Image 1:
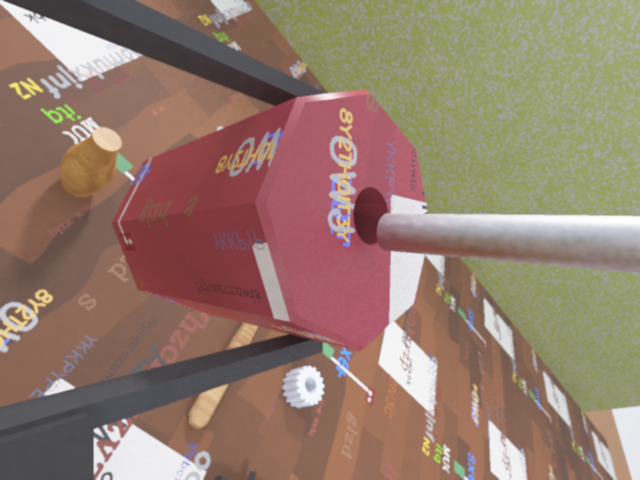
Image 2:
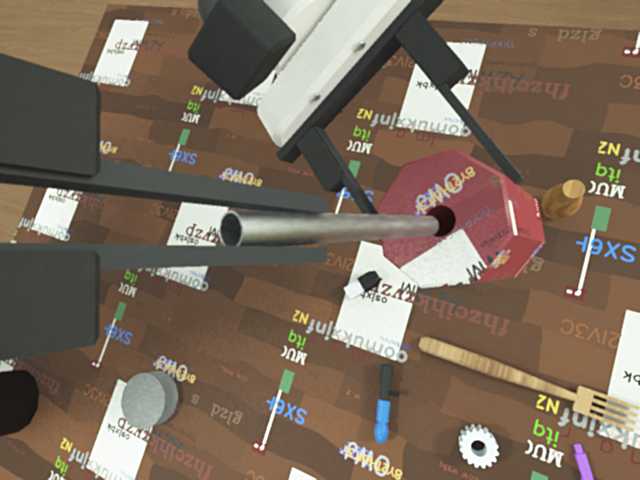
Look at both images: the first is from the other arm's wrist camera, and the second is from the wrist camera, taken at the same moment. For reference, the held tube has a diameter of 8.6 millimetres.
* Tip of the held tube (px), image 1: [387, 232]
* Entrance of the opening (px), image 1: [371, 216]
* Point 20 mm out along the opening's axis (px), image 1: [453, 210]
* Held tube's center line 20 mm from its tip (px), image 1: [476, 236]
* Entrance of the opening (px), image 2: [439, 221]
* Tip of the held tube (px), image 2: [428, 226]
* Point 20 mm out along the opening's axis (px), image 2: [420, 216]
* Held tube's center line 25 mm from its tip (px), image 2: [400, 226]
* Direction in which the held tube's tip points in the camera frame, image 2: [0.64, -0.05, 0.77]
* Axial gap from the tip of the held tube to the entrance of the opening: 4.1 mm
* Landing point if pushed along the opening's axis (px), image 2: [432, 226]
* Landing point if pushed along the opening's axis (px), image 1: [372, 232]
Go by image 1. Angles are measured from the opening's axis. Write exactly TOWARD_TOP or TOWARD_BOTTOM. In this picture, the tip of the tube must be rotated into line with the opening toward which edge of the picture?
TOWARD_BOTTOM
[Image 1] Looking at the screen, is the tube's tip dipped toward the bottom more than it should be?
No
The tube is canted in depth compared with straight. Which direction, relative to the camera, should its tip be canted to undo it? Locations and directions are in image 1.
Away from the camera
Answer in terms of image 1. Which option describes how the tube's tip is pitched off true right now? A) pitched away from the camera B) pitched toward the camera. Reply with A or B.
B
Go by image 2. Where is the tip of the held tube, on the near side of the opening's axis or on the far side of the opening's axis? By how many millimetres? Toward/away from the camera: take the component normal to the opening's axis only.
2.4 mm to the far side
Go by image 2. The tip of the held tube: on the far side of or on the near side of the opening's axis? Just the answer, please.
Far side
